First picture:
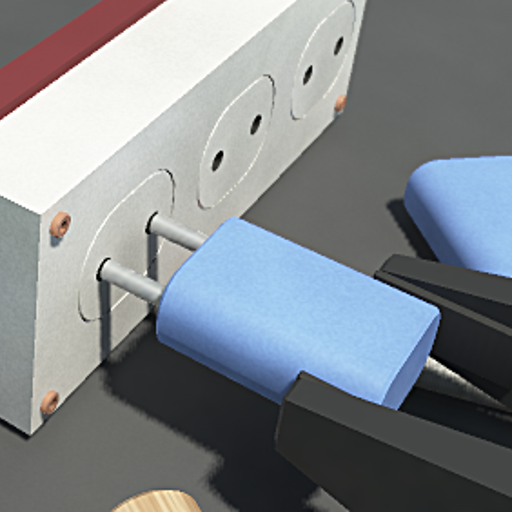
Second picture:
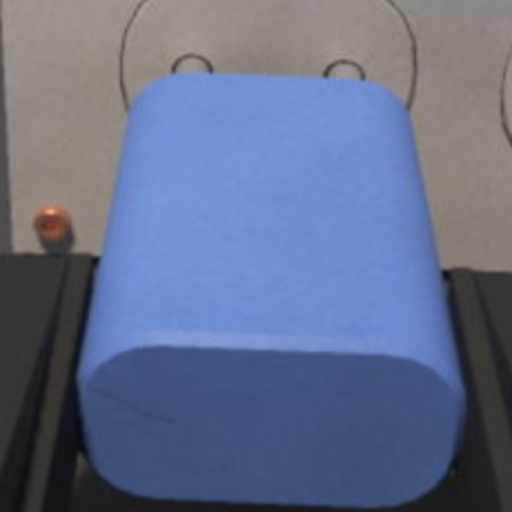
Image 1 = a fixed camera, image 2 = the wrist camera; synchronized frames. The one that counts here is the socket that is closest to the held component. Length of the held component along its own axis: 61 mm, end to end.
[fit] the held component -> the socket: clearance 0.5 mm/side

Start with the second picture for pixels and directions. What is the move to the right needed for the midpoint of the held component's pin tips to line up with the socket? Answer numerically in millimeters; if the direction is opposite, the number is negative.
-0.1
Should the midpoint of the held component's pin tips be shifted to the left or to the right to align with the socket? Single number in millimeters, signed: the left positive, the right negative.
0.1
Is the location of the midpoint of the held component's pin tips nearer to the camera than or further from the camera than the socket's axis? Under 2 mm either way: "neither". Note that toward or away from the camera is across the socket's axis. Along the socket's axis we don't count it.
neither
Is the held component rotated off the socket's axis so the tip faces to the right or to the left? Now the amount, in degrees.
0°
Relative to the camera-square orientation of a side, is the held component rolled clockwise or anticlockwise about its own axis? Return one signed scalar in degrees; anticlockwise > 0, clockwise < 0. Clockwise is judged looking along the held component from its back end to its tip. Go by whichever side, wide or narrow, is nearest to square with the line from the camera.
-2
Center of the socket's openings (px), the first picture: [128, 245]
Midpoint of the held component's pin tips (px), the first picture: [129, 244]
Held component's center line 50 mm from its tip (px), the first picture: [352, 352]
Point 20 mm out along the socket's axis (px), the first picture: [211, 286]
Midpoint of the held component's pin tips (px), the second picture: [268, 73]
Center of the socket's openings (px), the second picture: [267, 76]
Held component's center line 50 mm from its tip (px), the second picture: [268, 341]
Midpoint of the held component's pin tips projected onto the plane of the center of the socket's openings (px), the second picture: [268, 72]
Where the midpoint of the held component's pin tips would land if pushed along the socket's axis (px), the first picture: [128, 243]
